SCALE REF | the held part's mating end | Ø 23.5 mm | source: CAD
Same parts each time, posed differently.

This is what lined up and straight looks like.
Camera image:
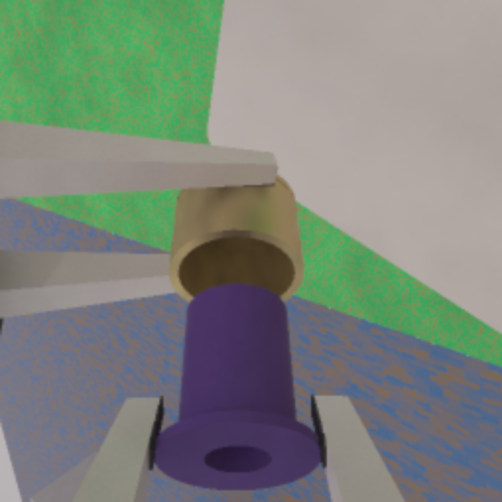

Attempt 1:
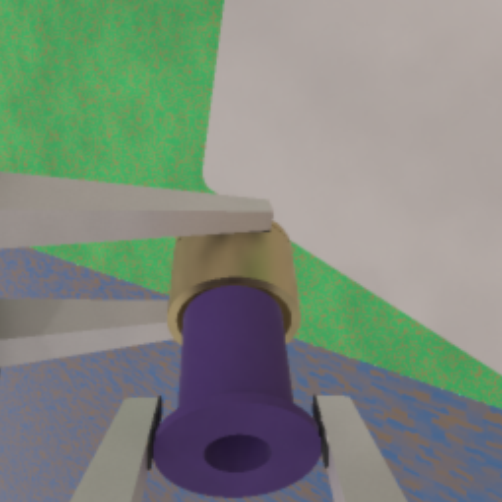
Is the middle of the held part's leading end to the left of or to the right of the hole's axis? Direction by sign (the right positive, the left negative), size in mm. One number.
-0.3
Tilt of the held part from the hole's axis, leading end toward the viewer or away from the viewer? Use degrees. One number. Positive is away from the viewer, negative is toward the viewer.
+4.3
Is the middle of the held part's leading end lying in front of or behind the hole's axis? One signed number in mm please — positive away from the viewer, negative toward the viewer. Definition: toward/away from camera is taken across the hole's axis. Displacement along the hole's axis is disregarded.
-7.0
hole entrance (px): x=234, y=321
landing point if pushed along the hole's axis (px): x=232, y=303
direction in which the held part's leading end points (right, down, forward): [-0.04, -0.52, 0.85]

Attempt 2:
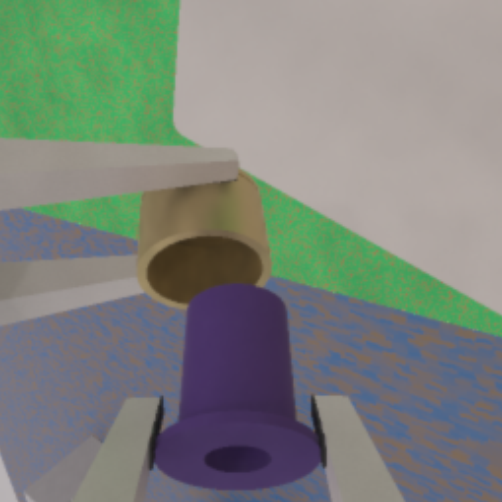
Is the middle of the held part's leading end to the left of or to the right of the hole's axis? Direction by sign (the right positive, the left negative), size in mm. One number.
+6.8
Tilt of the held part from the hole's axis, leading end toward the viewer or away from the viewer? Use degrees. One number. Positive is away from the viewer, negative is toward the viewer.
+2.2
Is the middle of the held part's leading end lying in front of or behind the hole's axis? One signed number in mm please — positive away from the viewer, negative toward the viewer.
-0.1
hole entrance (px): x=205, y=273
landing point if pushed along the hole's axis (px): x=232, y=270
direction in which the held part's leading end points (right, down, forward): [-0.01, -0.64, 0.77]

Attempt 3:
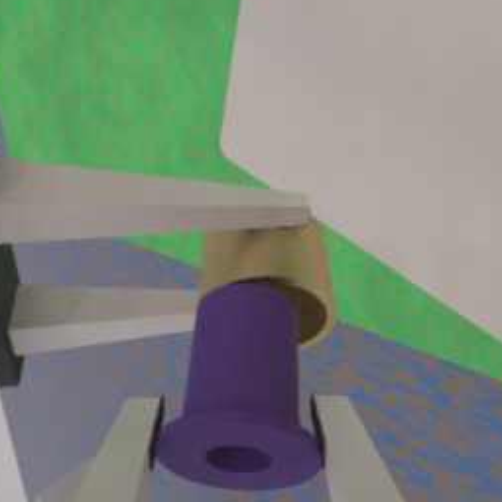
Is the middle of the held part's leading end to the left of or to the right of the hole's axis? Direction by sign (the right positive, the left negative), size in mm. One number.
-4.9
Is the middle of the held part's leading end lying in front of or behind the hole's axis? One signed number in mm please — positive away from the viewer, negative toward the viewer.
-5.5
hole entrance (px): x=267, y=318
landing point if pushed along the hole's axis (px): x=246, y=305
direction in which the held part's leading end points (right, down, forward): [0.06, -0.64, 0.76]

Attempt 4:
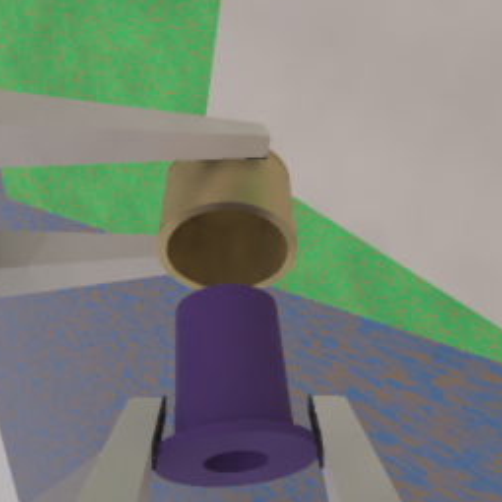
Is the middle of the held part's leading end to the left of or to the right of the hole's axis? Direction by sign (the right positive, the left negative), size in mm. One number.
-0.1
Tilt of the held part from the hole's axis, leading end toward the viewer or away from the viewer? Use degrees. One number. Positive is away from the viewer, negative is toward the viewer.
-4.7
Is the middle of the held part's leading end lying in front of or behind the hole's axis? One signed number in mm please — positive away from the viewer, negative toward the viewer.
+7.5
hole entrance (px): x=227, y=252
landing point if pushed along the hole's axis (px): x=226, y=271
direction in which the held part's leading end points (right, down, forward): [-0.08, -0.69, 0.72]

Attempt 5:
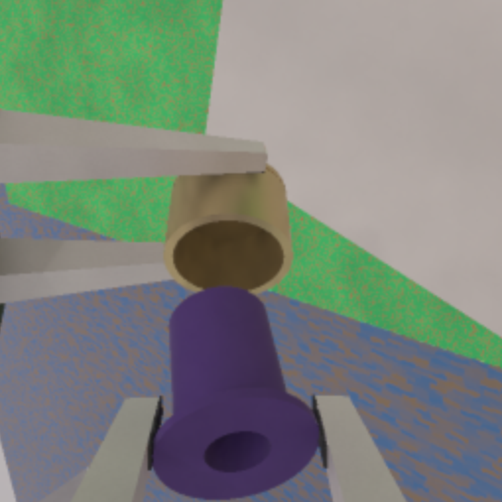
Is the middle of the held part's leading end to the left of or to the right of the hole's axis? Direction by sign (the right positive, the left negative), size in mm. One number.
-2.2
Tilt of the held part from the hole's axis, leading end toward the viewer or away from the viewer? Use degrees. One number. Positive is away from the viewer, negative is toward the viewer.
+9.1
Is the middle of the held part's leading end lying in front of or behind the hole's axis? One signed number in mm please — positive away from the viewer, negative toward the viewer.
+1.8
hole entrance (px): x=228, y=259
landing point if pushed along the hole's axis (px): x=219, y=263
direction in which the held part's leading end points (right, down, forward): [-0.15, -0.50, 0.86]

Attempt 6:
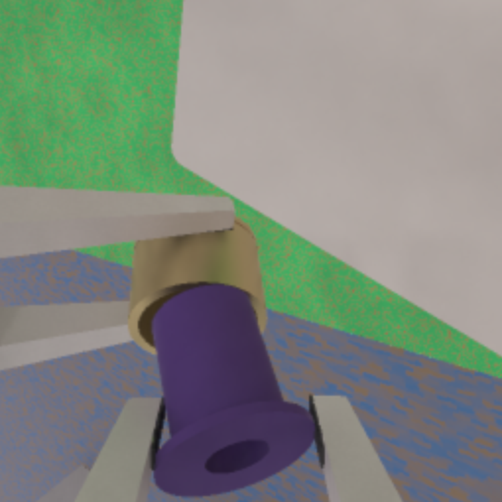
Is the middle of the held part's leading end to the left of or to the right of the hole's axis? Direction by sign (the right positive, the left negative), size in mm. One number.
+1.1
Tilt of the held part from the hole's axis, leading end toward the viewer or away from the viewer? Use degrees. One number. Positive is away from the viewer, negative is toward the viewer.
+1.0
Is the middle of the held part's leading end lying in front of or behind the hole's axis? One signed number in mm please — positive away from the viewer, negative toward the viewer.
-6.3
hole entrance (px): x=198, y=324
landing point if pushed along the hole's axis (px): x=202, y=309
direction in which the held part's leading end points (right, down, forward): [-0.26, -0.61, 0.75]

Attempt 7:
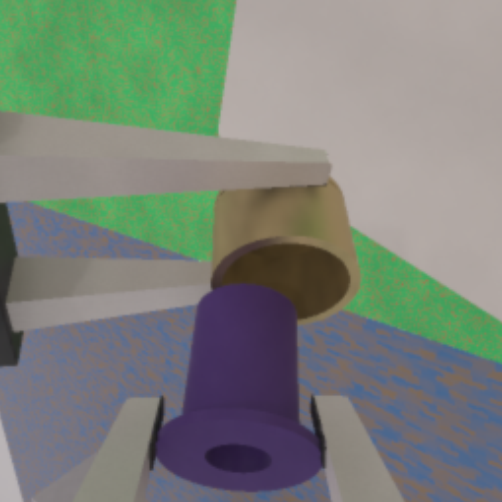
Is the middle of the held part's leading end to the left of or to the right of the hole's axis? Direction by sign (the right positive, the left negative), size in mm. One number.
-9.4
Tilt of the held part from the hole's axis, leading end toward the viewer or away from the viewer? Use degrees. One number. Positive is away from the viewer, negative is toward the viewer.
+1.3
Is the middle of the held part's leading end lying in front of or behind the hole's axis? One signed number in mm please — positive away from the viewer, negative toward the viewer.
+8.4
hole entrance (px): x=285, y=285
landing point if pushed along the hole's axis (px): x=246, y=308
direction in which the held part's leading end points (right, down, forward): [0.06, -0.63, 0.78]
